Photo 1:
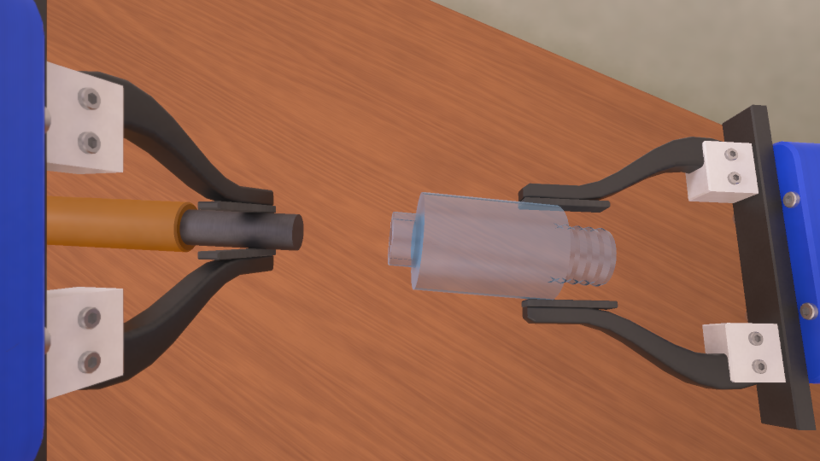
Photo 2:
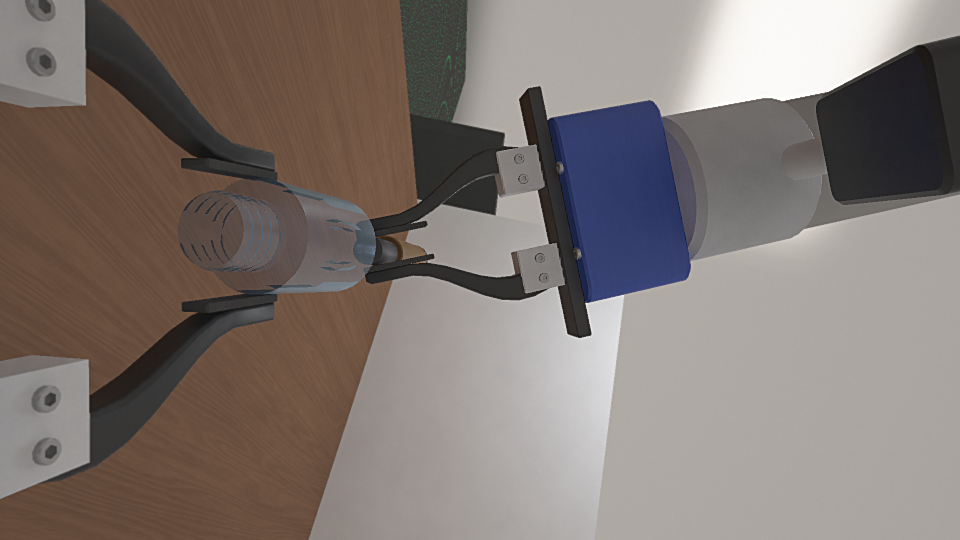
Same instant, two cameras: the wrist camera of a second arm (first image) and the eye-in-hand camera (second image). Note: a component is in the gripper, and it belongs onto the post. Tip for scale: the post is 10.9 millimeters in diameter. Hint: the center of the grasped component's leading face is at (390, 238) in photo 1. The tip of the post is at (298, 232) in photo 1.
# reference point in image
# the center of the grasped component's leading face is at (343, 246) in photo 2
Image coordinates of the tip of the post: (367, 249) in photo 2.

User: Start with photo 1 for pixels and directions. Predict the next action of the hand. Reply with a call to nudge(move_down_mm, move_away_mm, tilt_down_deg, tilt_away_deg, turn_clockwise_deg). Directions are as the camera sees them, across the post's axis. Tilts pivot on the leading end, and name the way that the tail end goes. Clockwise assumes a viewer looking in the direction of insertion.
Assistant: nudge(-0.4, -1.8, -2, -11, 0)
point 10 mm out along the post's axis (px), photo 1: (331, 234)
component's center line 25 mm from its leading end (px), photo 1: (473, 245)
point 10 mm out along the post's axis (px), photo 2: (361, 248)
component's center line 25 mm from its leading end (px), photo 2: (304, 241)
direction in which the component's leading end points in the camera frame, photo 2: [0.23, 0.02, 0.97]
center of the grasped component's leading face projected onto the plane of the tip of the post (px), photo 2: (362, 249)
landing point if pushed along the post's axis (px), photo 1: (299, 233)
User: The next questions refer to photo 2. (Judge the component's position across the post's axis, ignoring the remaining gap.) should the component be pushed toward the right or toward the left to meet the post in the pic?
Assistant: toward the right
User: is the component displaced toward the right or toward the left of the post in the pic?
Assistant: toward the left
